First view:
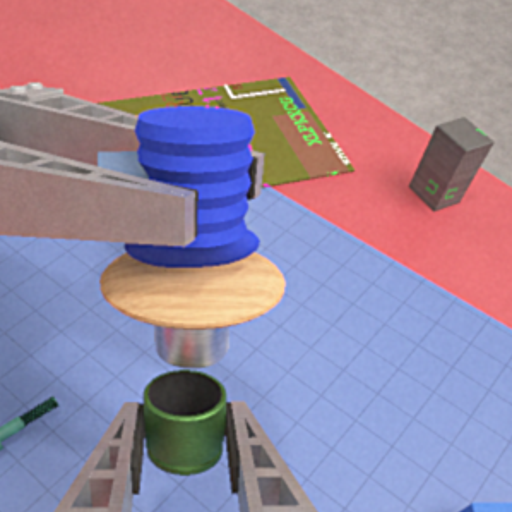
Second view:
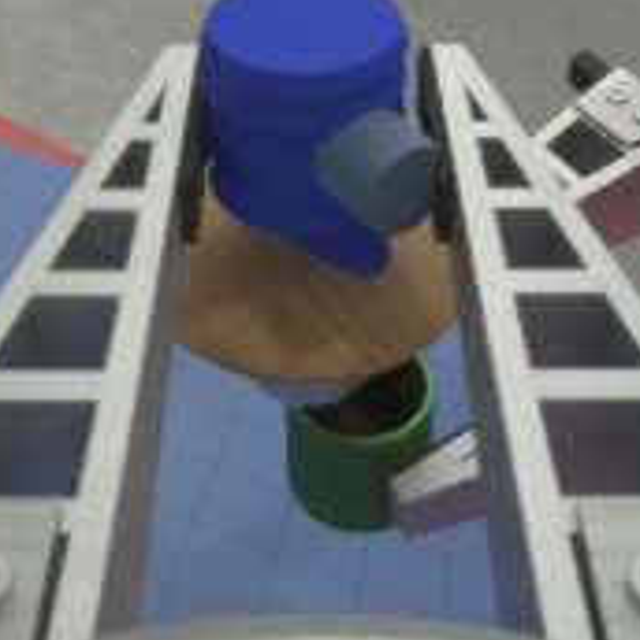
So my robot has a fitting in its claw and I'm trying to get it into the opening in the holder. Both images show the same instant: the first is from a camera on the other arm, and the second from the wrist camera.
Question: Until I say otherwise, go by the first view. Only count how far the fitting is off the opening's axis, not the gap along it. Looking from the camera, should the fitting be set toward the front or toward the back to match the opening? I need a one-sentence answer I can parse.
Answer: It should be set toward the front.

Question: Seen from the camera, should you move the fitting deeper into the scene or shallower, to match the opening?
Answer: Shallower

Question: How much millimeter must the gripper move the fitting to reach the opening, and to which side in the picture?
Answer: 1.9 mm to the left
